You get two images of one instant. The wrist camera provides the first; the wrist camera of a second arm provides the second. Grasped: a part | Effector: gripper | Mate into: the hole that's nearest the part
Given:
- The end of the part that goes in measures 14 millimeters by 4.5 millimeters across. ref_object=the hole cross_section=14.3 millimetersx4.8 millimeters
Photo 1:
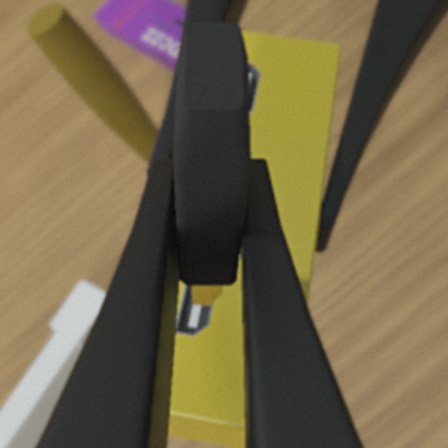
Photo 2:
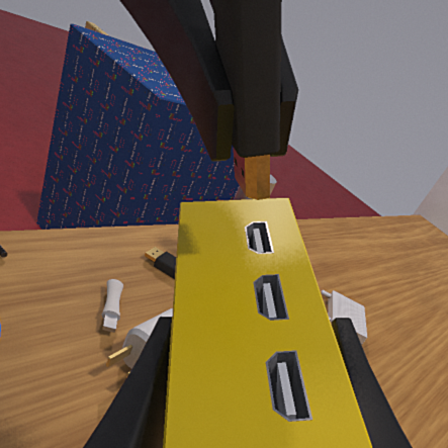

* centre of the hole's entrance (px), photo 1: [198, 295]
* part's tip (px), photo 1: [207, 265]
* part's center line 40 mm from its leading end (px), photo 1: [213, 83]
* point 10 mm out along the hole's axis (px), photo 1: [197, 268]
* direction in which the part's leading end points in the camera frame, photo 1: [-0.04, 0.50, 0.86]
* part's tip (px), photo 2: [250, 186]
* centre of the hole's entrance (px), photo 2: [258, 237]
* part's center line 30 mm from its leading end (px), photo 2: [245, 7]
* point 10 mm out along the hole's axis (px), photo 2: [258, 194]
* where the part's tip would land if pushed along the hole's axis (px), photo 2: [251, 237]
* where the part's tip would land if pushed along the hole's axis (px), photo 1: [208, 296]
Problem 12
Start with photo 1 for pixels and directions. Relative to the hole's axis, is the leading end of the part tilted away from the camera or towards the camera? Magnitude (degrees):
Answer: towards, 1°
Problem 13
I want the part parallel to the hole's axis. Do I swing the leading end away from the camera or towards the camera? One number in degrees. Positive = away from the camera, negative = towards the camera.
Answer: 1
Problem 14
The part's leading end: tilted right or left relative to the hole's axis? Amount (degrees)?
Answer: left, 1°
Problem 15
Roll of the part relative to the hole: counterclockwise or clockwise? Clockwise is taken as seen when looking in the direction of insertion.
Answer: counterclockwise
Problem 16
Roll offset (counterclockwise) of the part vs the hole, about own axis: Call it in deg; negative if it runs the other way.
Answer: 10
